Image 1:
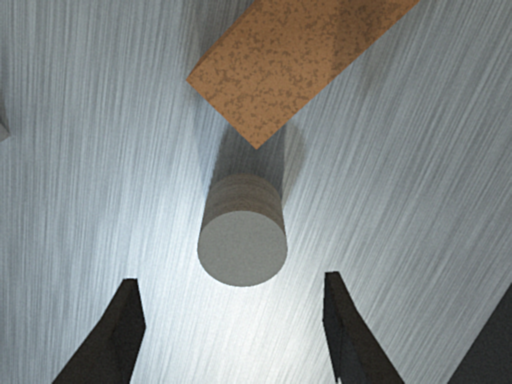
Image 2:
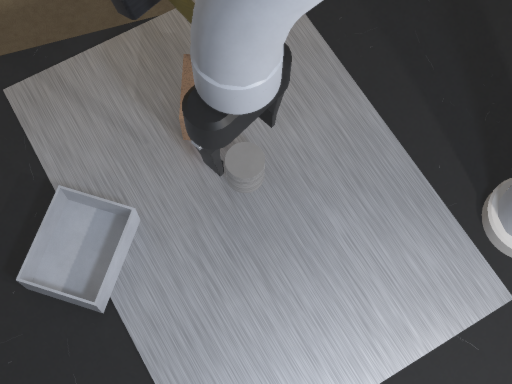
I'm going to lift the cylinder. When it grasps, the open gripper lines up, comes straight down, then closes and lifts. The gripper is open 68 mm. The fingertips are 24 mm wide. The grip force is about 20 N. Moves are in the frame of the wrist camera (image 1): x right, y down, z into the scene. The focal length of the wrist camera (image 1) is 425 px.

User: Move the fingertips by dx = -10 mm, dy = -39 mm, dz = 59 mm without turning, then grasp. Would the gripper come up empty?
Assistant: No.
